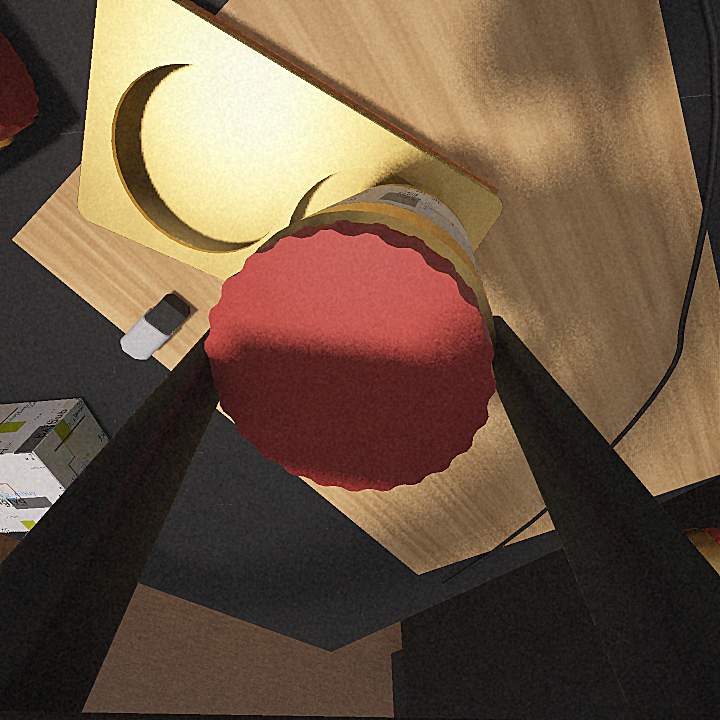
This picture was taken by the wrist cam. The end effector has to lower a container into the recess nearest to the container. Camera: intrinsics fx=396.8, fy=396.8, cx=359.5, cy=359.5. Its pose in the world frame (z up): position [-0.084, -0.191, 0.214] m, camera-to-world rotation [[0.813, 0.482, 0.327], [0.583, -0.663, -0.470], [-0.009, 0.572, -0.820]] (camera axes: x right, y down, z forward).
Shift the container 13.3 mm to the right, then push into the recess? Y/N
No. That move goes the wrong way. Swing the container's rear end 9° to the right and 9° further from the camera, pivoting on its leading end. Shift the container 13.3 mm to the left. Then push it straight in.
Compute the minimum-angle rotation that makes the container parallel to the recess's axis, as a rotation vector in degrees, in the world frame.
[0, 12, 0]
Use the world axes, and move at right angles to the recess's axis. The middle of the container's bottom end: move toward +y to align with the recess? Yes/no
No
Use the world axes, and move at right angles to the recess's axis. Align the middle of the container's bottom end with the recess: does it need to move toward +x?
No
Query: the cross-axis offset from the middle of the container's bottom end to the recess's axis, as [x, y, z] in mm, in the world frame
[-11.0, -7.6, 0.0]
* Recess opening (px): x=363, y=251
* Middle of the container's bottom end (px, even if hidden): x=394, y=264
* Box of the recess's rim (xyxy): [286, 168, 440, 318]
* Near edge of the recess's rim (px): x=355, y=168
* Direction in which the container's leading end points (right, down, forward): [0.18, -0.45, 0.87]
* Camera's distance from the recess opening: 19.1 cm
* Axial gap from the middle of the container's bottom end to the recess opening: 15.3 mm
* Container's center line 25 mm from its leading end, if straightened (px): x=398, y=289
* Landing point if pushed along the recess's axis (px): x=392, y=252
